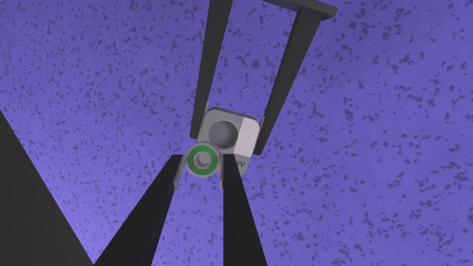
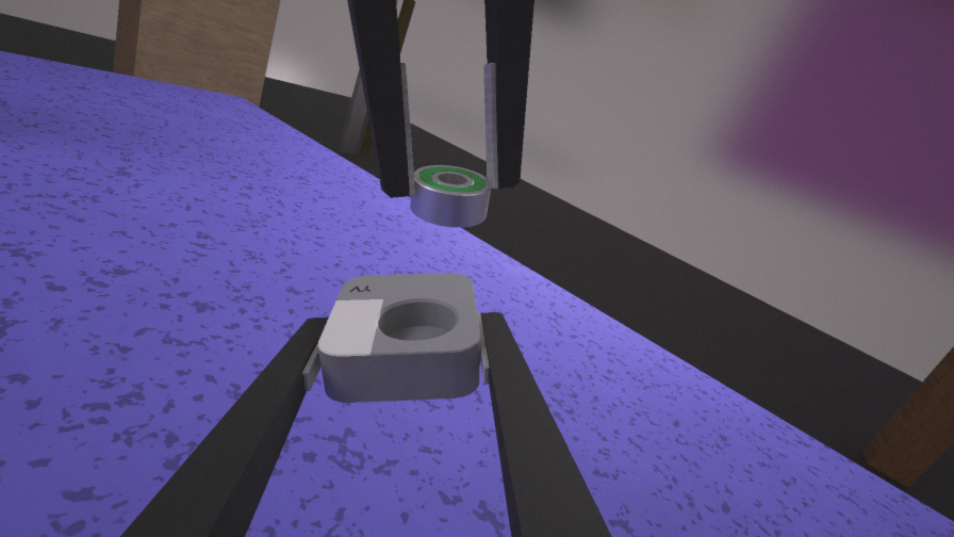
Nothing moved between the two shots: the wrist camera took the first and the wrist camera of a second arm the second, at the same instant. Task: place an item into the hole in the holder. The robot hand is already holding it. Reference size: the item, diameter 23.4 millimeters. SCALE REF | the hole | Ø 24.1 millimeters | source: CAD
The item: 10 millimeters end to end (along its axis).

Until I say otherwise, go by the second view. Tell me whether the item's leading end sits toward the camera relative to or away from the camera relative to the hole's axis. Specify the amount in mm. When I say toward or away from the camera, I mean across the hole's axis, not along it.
11 mm away
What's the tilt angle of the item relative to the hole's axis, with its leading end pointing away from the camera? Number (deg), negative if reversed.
7
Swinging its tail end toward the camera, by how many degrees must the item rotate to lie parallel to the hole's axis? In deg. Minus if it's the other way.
-7
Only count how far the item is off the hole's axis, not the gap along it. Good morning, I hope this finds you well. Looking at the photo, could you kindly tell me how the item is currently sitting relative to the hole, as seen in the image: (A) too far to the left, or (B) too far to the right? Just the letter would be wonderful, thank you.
B
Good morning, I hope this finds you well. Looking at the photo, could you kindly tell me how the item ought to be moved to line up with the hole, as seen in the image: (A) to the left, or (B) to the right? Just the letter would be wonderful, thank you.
A
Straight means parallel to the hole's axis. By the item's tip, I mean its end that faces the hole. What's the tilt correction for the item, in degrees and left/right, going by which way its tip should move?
8° right
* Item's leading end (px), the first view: (205, 157)
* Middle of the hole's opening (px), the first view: (223, 135)
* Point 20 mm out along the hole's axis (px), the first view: (223, 141)
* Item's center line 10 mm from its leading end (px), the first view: (202, 160)
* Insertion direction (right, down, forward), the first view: [-0.05, -0.24, 0.97]
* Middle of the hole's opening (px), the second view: (417, 317)
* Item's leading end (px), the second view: (448, 210)
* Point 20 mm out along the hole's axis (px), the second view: (414, 257)
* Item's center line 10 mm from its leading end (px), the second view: (452, 179)
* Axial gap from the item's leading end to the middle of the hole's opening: 31 mm
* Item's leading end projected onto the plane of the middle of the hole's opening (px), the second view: (450, 299)
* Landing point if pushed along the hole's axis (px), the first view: (208, 145)
